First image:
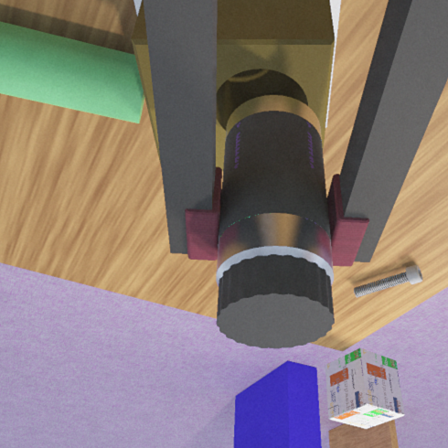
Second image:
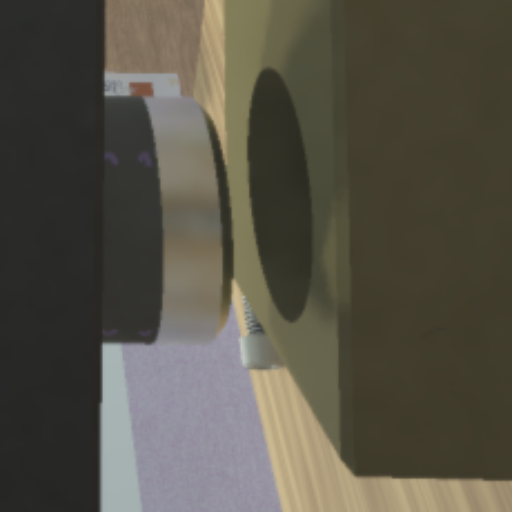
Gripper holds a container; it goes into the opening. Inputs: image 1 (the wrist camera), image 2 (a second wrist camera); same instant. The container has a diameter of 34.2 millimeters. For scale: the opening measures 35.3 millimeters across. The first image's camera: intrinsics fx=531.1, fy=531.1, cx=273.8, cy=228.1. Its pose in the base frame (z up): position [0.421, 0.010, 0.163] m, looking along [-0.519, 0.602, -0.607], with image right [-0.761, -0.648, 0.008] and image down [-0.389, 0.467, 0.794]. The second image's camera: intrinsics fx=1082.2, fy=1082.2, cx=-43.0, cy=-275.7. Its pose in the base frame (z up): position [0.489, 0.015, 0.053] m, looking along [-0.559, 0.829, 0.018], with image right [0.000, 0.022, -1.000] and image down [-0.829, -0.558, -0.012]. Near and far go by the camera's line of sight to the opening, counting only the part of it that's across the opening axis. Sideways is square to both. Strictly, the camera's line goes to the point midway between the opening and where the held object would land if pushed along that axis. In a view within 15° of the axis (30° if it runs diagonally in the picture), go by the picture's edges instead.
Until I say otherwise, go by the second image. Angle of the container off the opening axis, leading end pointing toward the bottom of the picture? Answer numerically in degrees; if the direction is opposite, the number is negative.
0.0

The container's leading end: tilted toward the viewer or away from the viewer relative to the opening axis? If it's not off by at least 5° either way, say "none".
none

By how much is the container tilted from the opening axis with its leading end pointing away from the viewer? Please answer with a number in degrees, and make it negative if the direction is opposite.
0.0

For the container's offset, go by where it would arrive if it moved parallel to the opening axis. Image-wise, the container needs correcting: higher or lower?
Higher

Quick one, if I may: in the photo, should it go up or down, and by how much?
Up, 3.9 mm

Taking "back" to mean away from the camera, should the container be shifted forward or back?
forward

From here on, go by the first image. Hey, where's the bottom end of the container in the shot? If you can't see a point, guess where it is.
(273, 129)

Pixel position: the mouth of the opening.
(260, 108)

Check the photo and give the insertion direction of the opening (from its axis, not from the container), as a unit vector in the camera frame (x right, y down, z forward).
[-0.01, -0.79, 0.61]

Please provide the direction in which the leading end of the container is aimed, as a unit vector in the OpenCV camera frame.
[-0.01, -0.79, 0.61]

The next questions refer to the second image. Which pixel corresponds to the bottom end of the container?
(210, 216)

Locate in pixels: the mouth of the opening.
(276, 189)

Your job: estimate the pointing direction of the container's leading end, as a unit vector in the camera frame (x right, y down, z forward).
[1.00, 0.01, -0.02]

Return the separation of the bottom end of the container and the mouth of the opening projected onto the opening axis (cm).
0.98

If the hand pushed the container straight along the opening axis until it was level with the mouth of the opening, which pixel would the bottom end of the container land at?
(274, 217)

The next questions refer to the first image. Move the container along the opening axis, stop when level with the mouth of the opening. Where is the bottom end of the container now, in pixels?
(273, 111)
